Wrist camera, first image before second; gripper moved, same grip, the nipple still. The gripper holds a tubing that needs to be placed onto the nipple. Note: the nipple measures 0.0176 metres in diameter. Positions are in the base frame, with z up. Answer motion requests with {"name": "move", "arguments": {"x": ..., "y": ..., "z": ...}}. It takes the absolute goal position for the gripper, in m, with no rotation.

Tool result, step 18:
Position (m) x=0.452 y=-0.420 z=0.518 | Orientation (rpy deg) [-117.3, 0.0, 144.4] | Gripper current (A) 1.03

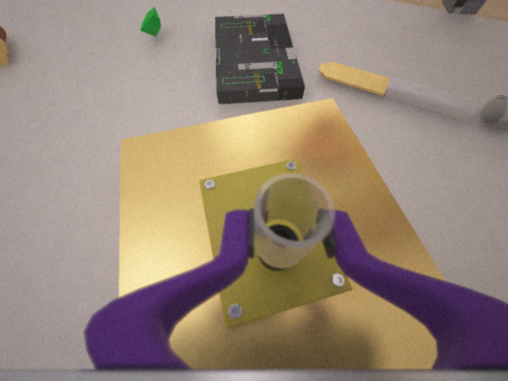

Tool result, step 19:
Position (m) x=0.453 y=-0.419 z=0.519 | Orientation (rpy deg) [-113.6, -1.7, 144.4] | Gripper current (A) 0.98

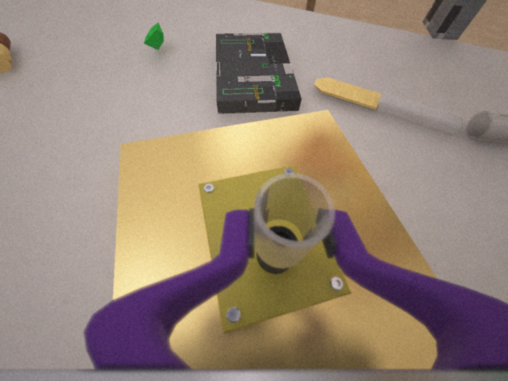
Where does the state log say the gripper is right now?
x=0.453 y=-0.419 z=0.519
